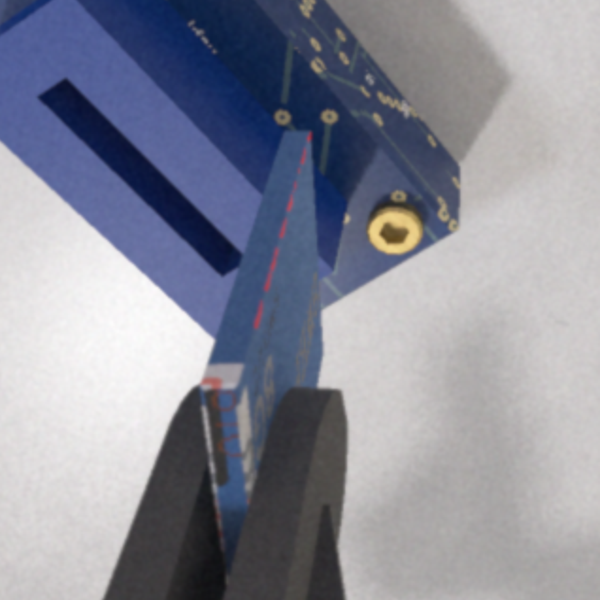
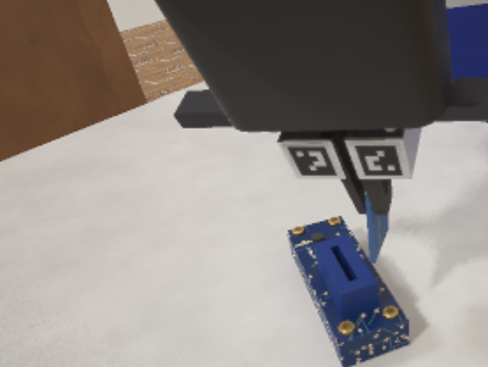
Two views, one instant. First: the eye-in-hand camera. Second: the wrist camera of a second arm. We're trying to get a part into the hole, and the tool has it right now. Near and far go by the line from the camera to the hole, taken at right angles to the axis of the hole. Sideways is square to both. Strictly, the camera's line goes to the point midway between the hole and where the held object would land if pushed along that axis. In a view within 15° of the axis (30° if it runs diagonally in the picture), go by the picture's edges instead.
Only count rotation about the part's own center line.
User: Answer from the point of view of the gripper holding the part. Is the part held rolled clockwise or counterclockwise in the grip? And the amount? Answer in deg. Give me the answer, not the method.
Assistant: counterclockwise, 1°
